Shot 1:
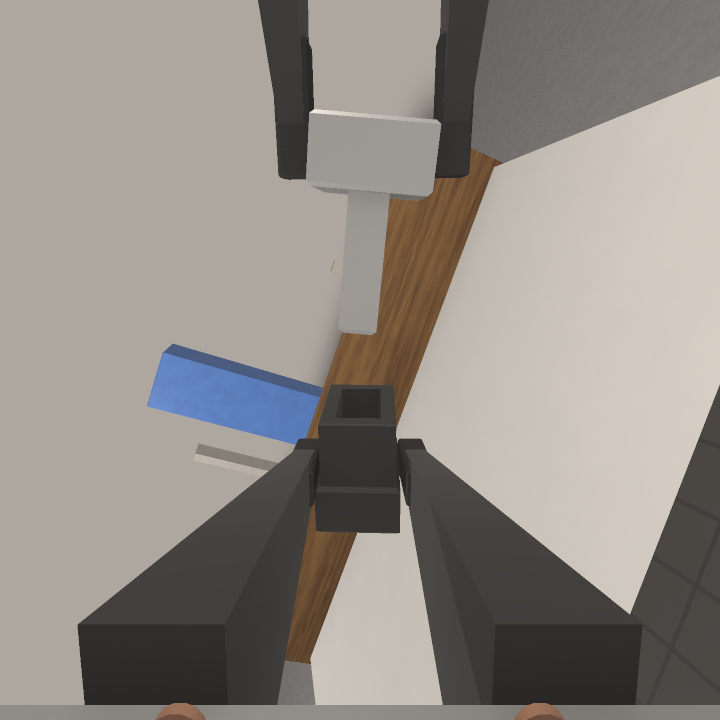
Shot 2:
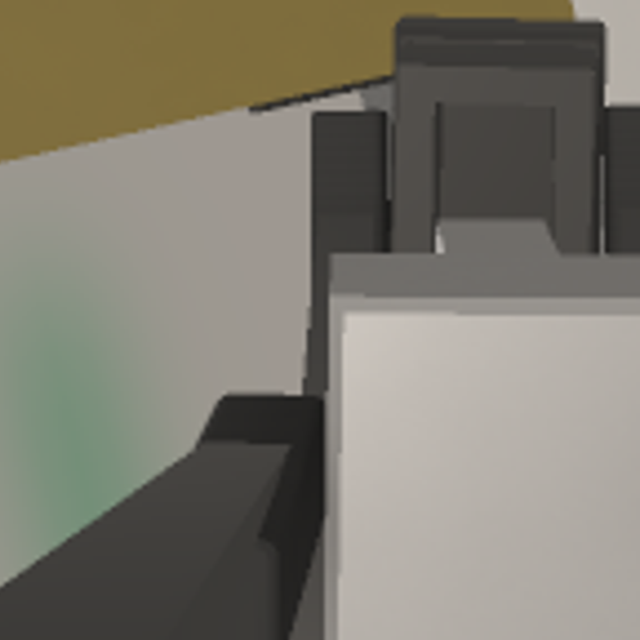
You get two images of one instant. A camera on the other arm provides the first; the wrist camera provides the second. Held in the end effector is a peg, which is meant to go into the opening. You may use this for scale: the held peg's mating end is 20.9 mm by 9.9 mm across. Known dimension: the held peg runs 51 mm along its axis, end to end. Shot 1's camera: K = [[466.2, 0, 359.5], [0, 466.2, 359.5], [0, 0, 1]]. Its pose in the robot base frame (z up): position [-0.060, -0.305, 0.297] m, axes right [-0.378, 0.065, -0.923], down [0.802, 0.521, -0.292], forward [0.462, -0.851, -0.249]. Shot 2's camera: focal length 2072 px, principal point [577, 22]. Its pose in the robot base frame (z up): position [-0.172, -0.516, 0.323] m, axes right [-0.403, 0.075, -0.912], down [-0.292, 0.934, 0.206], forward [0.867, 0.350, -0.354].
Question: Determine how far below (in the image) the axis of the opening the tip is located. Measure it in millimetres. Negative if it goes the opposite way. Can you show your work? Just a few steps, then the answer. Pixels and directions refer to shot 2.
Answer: Tip at [486, 325], opening at [492, 215]
Gap along the axis ≈ 25.3 mm
Pushed straight in, it lands at [492, 267]
Its miss has a component of 52.0 px toward the bottom of the picture
Scale that way ≈ 9.22 px/mm
Offset = 52.0 / 9.22 = 5.6 mm
Answer: 5.6
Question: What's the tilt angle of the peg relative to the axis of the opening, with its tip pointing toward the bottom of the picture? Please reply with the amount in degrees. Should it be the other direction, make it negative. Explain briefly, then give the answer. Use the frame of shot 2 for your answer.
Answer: Tip at [486, 325]
50 mm back along its center line: [533, 498]
If it were straight, that would be at [467, 498]
The difference has a component of 1.2 px toward the bottom of the picture
At about 13.73 px/mm, that's 1.2 / 13.73 = 0.1 mm
Its tail end leans asin(0.1 / 50) = 0° that way
Answer: 0
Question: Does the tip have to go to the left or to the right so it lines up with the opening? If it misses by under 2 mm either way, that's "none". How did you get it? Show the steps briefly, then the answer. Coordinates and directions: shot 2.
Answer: Tip at [486, 325], opening at [492, 215]
Gap along the axis ≈ 25.3 mm
Pushed straight in, it lands at [492, 267]
Its miss has a component of 0.2 px to the right
Scale that way ≈ 9.37 px/mm
Offset = 0.2 / 9.37 = 0.0 mm
Answer: none
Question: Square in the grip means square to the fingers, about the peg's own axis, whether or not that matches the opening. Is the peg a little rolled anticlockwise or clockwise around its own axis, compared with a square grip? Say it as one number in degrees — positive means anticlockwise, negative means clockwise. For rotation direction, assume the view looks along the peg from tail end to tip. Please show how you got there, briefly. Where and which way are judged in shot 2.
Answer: Across its tip, its midline runs from [446, 325] to [526, 325]
Square in the fingers, that would run from [446, 325] to [526, 325]
So it's rolled about 0°
Answer: 0
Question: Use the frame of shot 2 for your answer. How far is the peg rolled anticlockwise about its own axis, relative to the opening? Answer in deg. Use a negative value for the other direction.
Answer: 0
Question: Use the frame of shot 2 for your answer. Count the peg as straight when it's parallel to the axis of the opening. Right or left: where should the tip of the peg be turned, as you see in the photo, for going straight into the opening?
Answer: right
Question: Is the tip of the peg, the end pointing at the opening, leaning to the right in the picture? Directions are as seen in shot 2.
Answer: No
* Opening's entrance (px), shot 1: [359, 402]
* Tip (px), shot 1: [358, 326]
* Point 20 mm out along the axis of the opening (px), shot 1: [359, 339]
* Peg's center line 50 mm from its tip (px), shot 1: [375, 131]
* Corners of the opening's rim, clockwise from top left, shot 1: [342, 388], [380, 389], [380, 418], [335, 417]
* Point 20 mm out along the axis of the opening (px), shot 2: [487, 254]
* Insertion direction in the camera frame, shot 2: [-0.02, -0.10, 0.99]
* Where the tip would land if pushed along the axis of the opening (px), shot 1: [359, 409]
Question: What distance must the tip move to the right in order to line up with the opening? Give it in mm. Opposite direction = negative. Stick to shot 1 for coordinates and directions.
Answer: 0.1
